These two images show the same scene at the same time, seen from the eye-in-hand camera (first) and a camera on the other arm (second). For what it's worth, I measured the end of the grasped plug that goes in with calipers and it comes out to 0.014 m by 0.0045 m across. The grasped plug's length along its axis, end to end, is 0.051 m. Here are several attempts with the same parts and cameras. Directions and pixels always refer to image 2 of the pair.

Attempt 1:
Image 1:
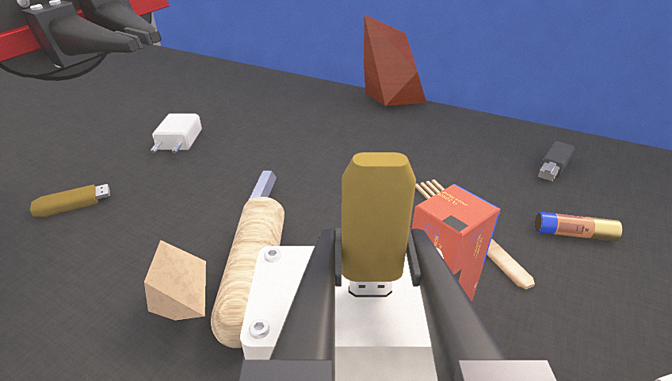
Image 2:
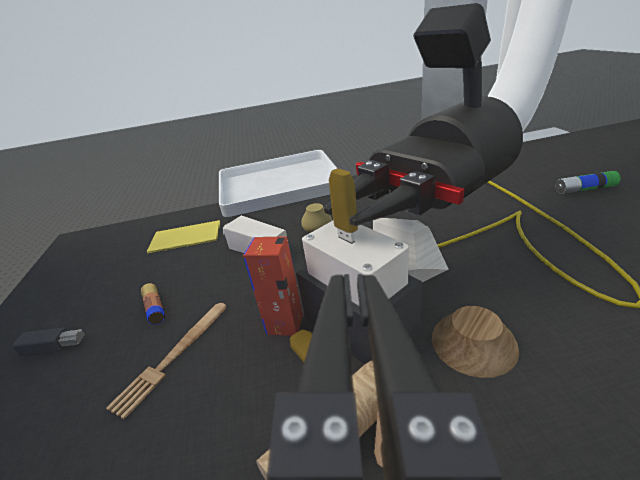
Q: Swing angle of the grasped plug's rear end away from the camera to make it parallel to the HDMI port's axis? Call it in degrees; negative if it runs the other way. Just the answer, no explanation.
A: 0
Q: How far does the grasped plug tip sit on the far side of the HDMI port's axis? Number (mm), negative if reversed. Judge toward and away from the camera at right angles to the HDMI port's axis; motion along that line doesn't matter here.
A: 0.0
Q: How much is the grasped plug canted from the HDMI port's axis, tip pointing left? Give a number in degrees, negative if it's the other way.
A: 0
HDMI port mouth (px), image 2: (347, 238)

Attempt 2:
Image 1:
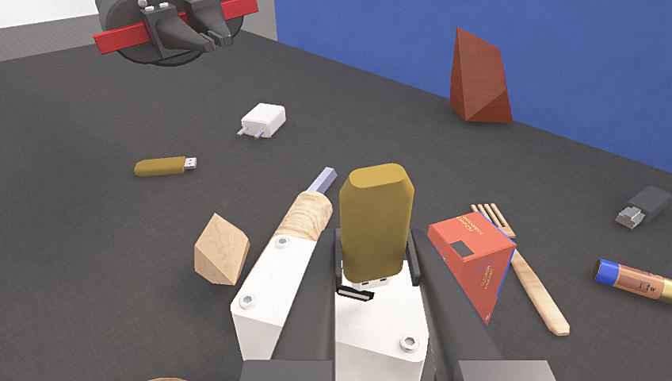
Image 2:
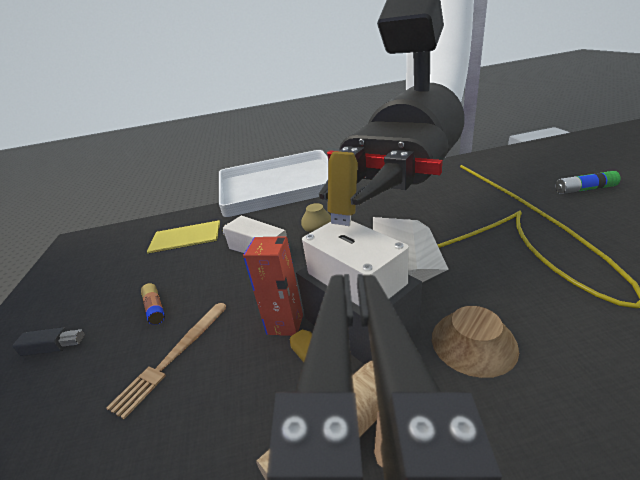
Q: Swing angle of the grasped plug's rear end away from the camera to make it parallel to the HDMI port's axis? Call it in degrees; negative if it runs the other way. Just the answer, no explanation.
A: -7
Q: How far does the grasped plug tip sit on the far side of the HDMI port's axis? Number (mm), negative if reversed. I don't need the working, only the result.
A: 5.9
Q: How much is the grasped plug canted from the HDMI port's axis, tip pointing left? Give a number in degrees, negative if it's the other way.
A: 7
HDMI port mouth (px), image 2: (347, 238)
